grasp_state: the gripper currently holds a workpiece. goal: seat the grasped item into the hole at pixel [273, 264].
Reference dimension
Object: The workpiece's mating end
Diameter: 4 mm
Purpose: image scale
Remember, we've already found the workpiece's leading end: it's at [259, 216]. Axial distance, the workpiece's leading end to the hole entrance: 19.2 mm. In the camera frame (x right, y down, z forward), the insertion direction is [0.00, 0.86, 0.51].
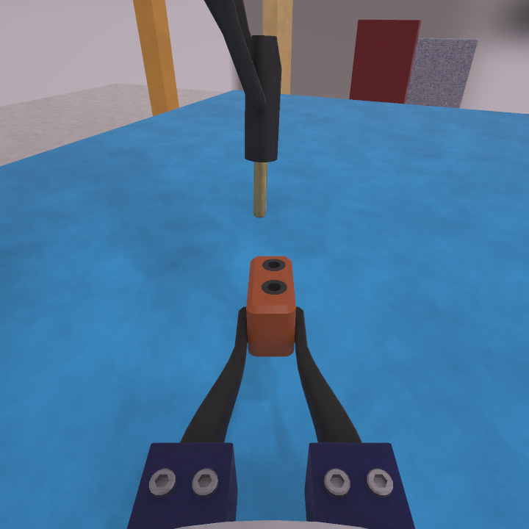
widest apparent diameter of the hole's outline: 12 px
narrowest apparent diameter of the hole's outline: 6 px
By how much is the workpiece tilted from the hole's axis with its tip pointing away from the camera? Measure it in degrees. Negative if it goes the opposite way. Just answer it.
-1
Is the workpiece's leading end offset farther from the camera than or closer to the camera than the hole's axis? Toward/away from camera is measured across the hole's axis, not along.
closer
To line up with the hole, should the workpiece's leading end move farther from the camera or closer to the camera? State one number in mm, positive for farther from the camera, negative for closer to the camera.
2.2
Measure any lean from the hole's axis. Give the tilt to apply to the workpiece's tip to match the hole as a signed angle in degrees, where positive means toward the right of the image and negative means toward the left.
+2°
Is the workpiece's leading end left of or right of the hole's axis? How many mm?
left, 4.6 mm
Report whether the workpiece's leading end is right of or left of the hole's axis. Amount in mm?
left, 4.6 mm
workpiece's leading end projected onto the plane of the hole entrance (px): [260, 268]
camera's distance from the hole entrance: 12.5 cm
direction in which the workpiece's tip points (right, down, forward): [-0.04, 0.87, 0.50]
